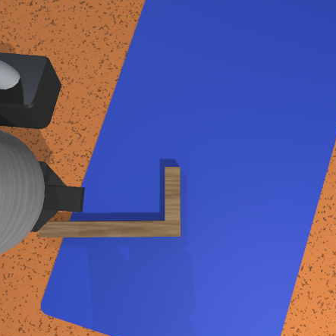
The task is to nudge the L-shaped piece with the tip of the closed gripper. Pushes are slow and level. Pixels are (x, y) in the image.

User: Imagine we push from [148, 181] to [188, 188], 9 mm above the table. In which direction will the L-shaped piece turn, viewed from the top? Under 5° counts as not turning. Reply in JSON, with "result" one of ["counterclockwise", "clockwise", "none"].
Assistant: {"result": "clockwise"}
